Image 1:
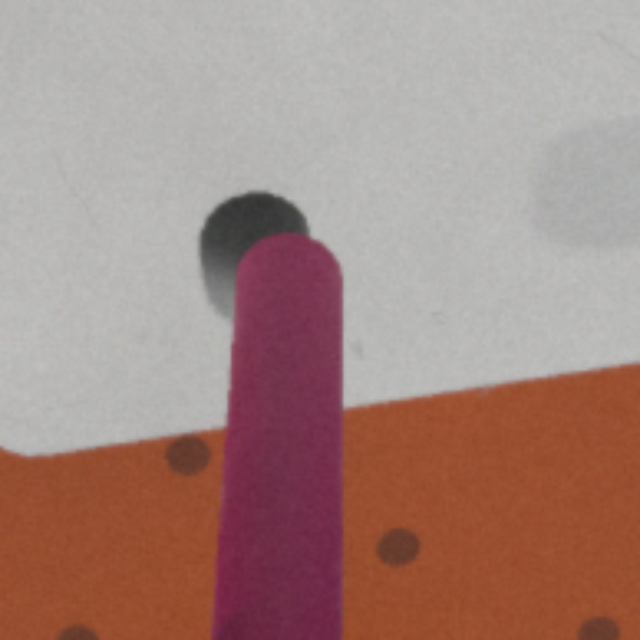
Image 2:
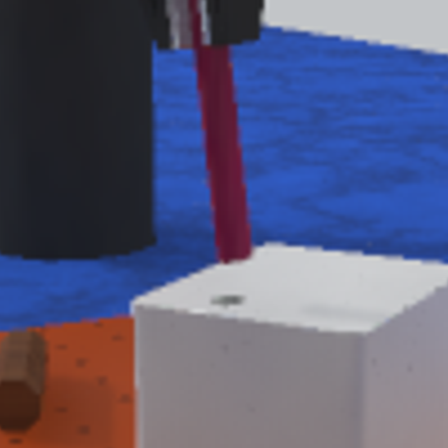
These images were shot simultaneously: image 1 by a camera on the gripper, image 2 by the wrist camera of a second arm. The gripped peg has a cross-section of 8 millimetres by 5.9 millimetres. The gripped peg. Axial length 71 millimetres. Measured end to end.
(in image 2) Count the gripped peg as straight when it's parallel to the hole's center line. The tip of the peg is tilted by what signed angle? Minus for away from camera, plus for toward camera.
+3°

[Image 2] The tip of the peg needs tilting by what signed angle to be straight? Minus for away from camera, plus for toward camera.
-3°

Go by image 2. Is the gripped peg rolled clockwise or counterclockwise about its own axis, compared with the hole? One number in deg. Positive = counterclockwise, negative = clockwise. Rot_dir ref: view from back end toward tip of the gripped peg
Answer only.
-7

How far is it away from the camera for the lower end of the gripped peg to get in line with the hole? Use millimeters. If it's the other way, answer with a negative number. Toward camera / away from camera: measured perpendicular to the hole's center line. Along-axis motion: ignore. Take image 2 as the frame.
-0.6

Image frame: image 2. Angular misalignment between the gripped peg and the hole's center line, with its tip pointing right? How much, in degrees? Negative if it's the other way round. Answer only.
6

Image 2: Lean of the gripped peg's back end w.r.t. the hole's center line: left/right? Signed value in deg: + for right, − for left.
-6
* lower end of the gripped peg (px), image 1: (289, 298)
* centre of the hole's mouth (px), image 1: (258, 261)
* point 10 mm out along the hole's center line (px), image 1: (274, 335)
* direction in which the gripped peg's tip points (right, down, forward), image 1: [0.00, -0.52, 0.85]
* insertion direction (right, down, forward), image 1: [-0.11, -0.50, 0.86]
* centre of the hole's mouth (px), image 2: (227, 300)
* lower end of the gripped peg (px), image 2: (235, 259)
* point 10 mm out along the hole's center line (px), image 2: (227, 252)
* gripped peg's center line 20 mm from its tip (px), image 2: (224, 161)
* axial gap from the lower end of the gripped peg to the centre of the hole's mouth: 8.4 mm
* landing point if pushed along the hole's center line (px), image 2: (236, 299)
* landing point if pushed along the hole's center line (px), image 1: (275, 237)
